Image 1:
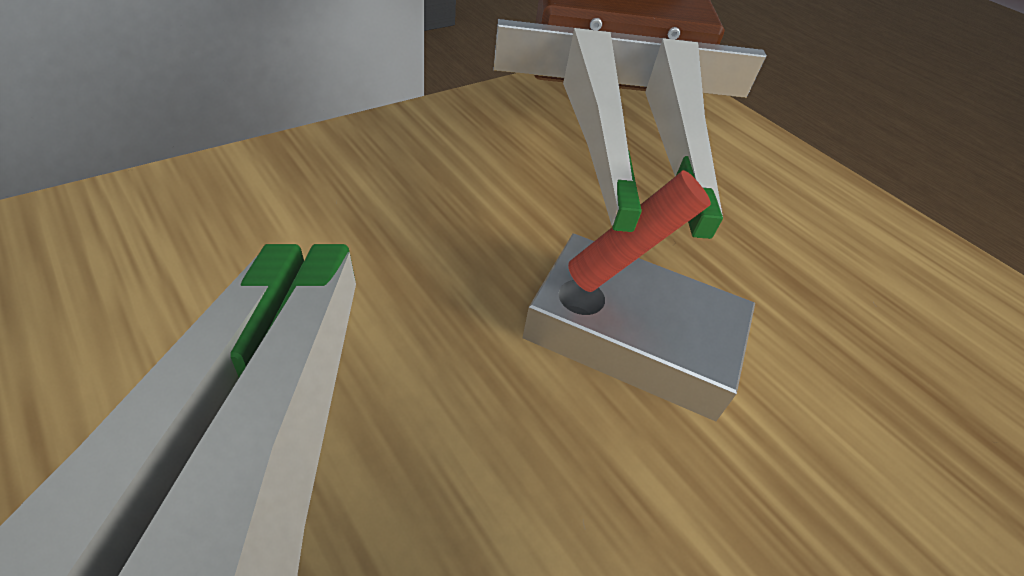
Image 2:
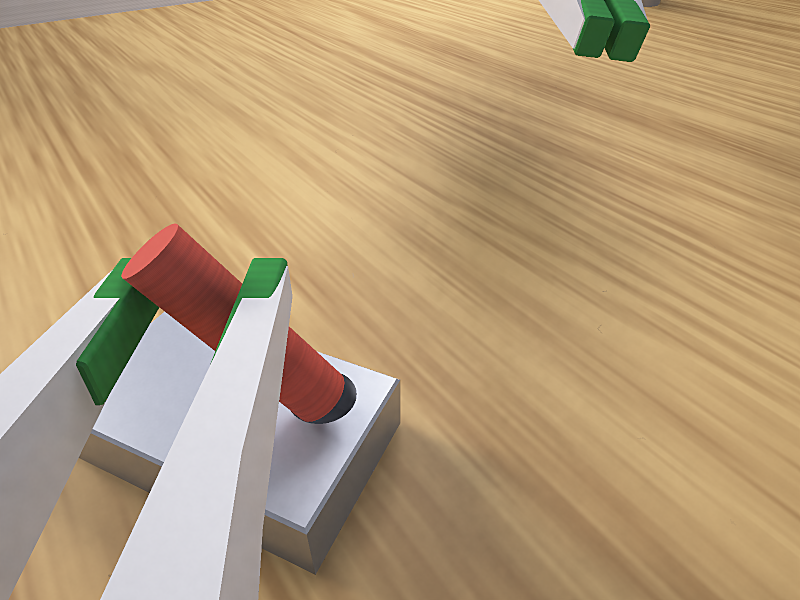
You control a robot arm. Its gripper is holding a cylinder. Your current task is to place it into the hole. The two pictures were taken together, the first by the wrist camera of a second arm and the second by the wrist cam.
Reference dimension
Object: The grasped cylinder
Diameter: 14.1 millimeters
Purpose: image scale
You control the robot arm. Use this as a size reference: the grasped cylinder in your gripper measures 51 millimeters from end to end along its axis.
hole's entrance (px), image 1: [581, 296]
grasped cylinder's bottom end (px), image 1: [582, 275]
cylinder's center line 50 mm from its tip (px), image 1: [693, 190]
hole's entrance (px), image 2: [322, 395]
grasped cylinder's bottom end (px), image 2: [320, 395]
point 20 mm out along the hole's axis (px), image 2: [314, 339]
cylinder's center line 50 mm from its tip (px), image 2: [154, 254]
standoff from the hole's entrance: 6.1 mm
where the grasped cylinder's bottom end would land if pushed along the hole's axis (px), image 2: [323, 411]
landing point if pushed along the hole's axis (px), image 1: [578, 286]

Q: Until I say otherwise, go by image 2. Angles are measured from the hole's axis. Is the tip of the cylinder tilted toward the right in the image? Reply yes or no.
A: yes

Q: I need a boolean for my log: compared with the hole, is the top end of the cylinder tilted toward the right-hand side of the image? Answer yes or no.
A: no

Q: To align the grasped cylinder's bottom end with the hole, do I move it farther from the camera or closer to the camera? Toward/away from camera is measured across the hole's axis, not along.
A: farther

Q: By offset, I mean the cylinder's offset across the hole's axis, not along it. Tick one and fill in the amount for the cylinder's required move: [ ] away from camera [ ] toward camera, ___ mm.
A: Away from camera, 5.1 mm
